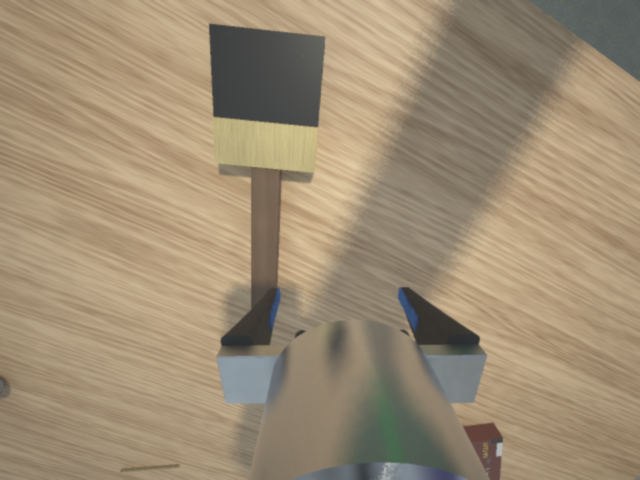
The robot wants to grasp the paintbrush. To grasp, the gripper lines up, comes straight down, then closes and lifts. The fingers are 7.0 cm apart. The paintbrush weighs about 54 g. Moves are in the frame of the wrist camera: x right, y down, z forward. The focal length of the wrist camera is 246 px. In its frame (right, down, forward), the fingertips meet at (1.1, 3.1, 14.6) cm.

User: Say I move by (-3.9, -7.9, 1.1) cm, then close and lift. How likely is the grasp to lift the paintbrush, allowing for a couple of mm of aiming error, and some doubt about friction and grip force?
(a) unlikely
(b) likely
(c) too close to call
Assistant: a

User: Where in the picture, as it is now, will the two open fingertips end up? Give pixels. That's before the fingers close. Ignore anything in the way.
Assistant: (222, 166) and (331, 165)
